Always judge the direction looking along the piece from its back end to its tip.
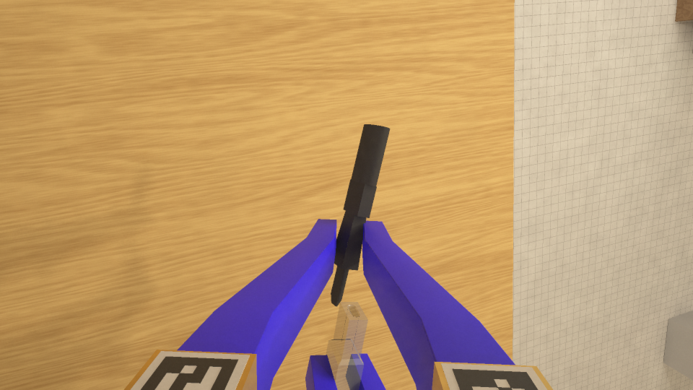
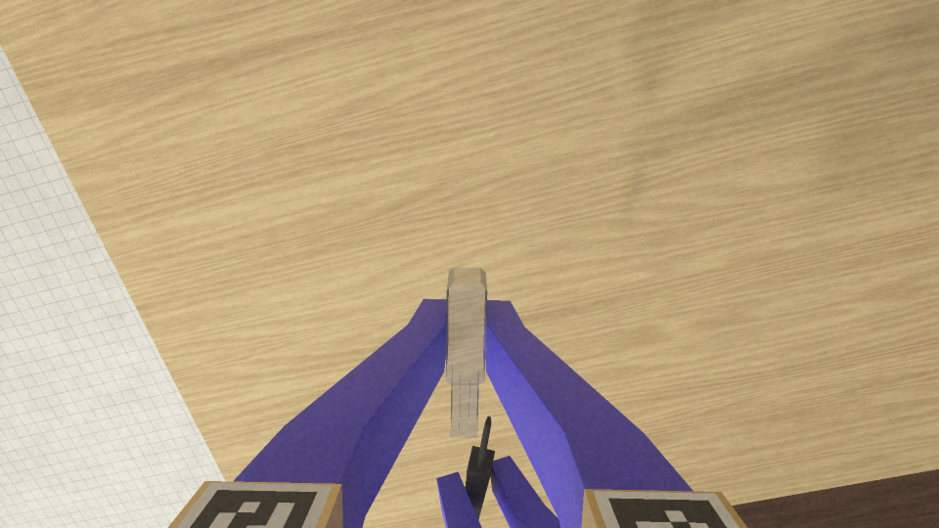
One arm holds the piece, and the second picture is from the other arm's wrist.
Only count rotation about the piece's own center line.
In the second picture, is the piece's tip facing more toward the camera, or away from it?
Toward
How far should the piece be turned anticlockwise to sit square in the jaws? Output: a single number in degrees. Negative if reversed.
-28
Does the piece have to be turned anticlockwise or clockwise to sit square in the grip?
Clockwise
